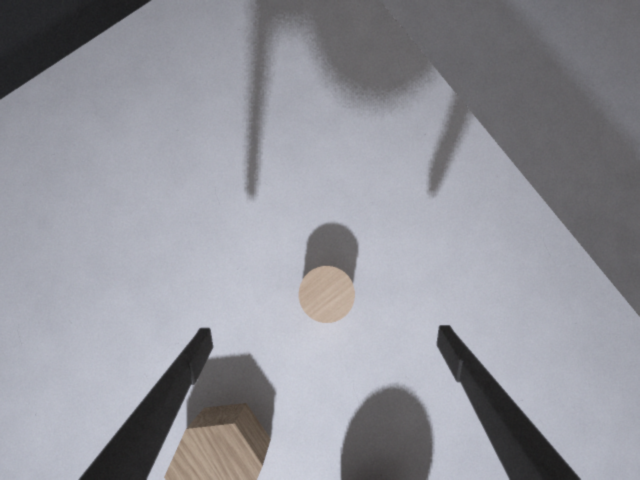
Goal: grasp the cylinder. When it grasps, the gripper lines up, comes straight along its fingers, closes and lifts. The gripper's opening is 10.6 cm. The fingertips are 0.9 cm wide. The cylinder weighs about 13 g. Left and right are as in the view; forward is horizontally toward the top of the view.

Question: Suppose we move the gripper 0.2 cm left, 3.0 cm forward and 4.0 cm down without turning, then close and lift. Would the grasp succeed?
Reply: No

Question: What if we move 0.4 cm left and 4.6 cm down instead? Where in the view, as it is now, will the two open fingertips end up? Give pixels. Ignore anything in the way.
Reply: (232, 320) and (402, 318)

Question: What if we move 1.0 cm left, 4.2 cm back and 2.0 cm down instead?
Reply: (204, 411) and (407, 410)

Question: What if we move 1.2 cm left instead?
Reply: (188, 337) and (412, 335)

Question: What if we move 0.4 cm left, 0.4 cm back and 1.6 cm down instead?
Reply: (216, 338) and (418, 335)

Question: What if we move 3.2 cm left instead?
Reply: (144, 337) and (368, 334)

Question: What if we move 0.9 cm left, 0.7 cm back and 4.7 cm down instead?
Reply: (226, 332) and (395, 330)

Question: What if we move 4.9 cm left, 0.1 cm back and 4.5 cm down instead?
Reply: (160, 323) and (329, 321)
